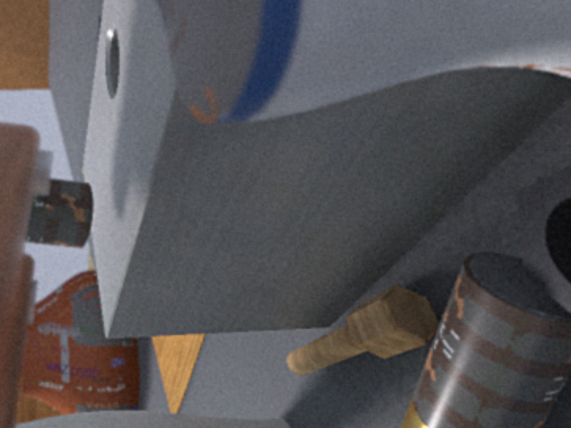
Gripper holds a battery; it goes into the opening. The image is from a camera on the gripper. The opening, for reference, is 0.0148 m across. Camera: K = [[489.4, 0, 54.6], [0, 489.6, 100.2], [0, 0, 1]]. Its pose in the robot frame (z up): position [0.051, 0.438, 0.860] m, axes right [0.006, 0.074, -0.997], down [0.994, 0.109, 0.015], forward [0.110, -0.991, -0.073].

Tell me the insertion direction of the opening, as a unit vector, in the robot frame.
[0.00, 0.00, -1.00]
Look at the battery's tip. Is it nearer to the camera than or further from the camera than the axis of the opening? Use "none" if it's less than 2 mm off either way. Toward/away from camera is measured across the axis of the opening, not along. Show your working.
Tip at (85, 215), opening at (111, 61)
Gap along the axis ≈ 6.1 mm
Pushed straight in, it lands at (112, 214)
Its miss has a component of 3.4 px further from the camera
Scale that way ≈ 0.85 px/mm
Offset = 3.4 / 0.85 = 4.0 mm
So: Further
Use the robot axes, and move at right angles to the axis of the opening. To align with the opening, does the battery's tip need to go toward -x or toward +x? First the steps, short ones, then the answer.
Move toward the bottom of the picture ≈ -33.7 mm, along [0.98, 0.19, 0.00]
Move further from the camera ≈ -4.0 mm, along [0.19, -0.98, 0.00]
x: -33.7 × 0.98 + -4.0 × 0.19 = -33.8 mm
So: -x
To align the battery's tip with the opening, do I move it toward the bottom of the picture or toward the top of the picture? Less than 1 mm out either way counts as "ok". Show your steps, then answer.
Tip at (85, 215), opening at (111, 61)
Gap along the axis ≈ 6.1 mm
Pushed straight in, it lands at (112, 214)
Its miss has a component of 152.8 px toward the bottom of the picture
Scale that way ≈ 4.53 px/mm
Offset = 152.8 / 4.53 = 33.7 mm
So: Up
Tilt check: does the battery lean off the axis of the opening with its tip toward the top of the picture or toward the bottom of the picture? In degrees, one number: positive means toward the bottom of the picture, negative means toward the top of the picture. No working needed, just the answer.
9
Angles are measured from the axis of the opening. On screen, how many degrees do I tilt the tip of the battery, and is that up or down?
9°, up
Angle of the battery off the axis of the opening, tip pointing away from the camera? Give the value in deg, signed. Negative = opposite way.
5
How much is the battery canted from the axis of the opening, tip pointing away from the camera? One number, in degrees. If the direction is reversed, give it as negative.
5
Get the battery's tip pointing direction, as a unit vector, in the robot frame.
[0.17, -0.05, -0.98]
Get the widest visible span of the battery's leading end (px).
66 px
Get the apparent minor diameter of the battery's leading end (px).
15 px
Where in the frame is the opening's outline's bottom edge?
(112, 95)
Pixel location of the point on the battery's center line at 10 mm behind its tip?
(41, 210)
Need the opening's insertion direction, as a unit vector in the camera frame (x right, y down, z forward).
[1.00, -0.01, 0.07]
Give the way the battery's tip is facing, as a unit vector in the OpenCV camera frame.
[0.98, 0.14, 0.14]
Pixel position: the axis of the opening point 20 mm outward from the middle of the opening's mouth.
(20, 62)
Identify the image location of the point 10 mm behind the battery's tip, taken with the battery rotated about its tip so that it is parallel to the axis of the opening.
(40, 216)
